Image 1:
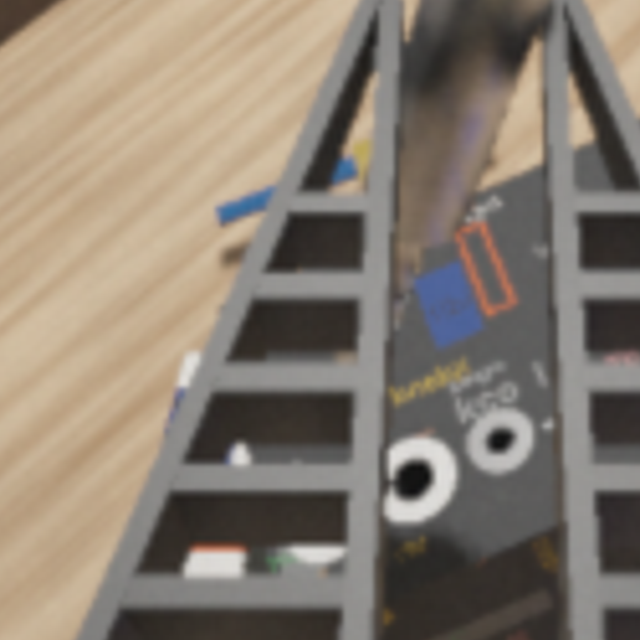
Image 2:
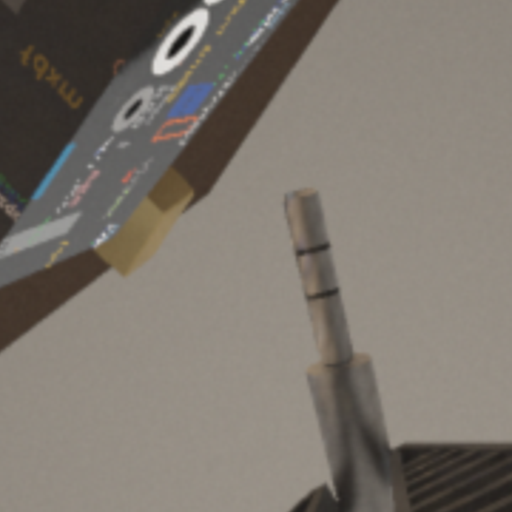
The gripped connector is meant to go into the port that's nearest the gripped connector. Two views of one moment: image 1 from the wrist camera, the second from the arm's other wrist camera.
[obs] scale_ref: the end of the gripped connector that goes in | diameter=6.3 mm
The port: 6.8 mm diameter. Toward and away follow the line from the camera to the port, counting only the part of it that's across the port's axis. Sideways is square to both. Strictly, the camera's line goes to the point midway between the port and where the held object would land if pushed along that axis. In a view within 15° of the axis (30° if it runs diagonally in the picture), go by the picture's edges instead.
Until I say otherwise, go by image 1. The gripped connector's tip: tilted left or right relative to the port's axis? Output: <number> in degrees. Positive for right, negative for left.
-29.6
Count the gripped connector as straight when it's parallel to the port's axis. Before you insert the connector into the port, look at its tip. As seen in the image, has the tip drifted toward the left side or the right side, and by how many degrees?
The left side, 29.6 degrees
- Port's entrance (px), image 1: (413, 479)
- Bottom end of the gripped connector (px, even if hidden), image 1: (357, 365)
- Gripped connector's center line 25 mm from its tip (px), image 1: (403, 233)
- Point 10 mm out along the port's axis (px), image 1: (390, 445)
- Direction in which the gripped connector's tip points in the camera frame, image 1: [-0.26, 0.75, 0.61]
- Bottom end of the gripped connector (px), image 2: (299, 190)
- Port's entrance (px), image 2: (180, 42)
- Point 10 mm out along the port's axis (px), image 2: (227, 94)
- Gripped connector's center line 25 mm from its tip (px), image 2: (332, 336)
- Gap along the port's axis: 28 mm
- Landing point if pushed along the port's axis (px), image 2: (175, 52)
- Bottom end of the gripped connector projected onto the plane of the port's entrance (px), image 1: (424, 468)
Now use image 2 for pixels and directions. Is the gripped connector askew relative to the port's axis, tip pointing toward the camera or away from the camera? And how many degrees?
5.8° toward
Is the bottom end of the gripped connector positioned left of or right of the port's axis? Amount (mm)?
2 mm left
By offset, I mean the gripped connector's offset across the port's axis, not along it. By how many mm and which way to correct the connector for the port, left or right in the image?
2 mm right
